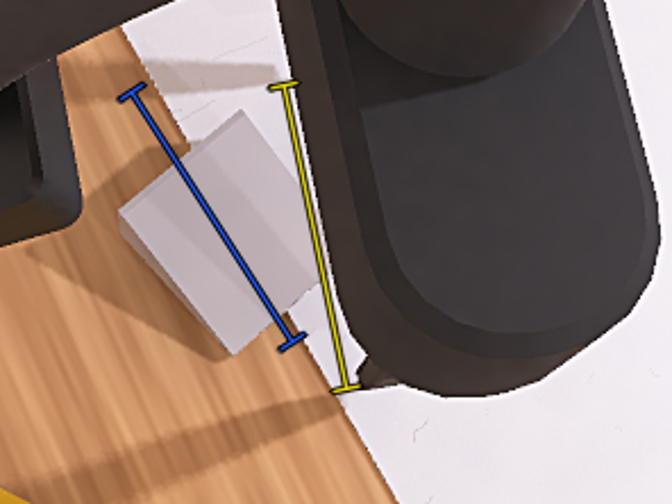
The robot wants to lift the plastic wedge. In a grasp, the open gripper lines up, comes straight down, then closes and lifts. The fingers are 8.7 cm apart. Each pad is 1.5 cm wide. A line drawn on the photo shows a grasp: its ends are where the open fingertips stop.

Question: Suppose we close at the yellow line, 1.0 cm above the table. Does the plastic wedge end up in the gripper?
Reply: No.
